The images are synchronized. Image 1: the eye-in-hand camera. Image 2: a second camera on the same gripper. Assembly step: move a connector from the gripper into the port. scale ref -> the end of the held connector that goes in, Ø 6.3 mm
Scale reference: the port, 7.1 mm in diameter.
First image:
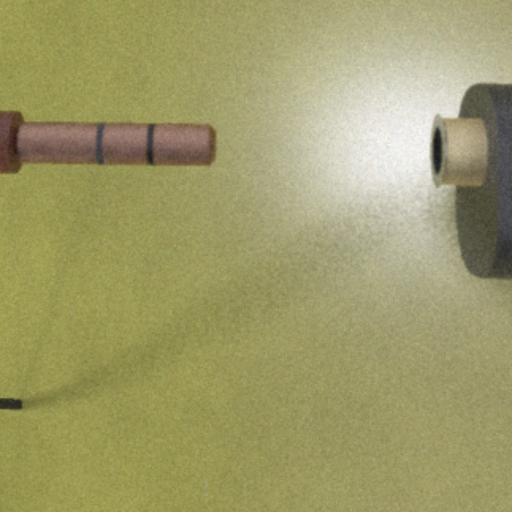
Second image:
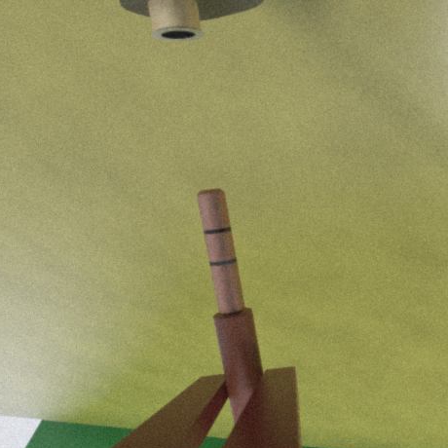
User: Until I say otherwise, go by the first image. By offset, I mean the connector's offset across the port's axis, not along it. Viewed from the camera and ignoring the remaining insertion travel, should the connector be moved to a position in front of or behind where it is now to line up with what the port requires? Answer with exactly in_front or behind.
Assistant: in_front
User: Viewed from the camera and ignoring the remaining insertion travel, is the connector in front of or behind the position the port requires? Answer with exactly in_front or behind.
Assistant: behind
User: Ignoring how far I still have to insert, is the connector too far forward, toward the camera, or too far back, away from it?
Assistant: It's too far back.
